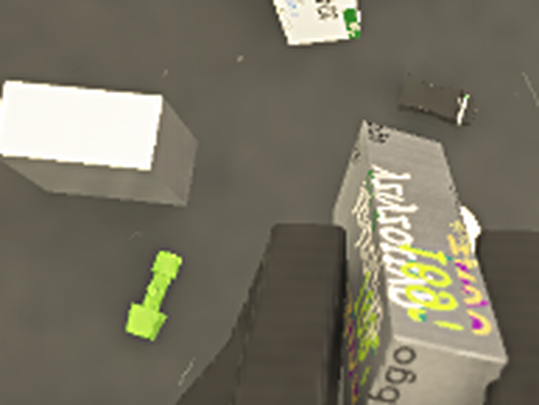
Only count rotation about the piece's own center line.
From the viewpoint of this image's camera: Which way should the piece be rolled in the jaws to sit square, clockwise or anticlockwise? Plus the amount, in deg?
17° anticlockwise
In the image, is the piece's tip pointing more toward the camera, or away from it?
Away
